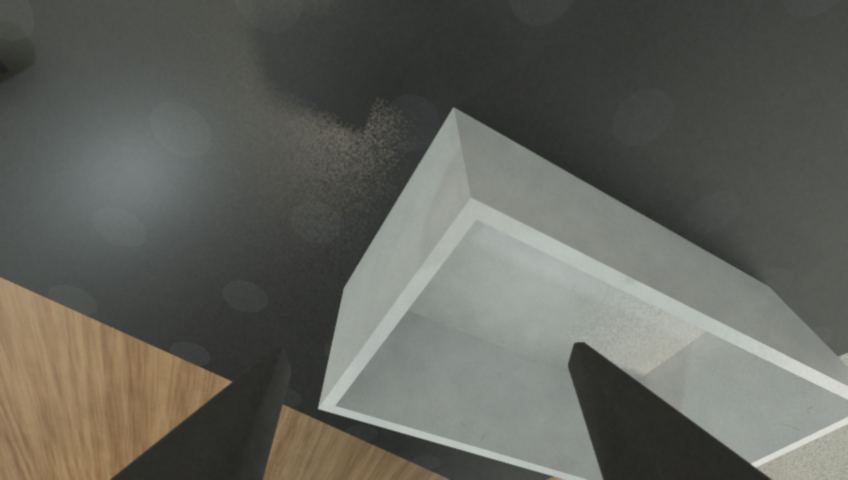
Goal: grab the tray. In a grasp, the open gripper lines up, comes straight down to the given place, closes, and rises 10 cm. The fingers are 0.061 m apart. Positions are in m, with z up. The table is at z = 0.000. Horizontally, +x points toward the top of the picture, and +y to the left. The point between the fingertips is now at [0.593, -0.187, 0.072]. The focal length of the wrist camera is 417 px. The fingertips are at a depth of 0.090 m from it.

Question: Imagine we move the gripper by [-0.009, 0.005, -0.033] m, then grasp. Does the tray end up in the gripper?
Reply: Yes.

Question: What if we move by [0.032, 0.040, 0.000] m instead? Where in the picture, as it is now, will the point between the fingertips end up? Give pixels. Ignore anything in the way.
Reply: [195, 239]

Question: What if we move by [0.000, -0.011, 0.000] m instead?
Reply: [482, 355]
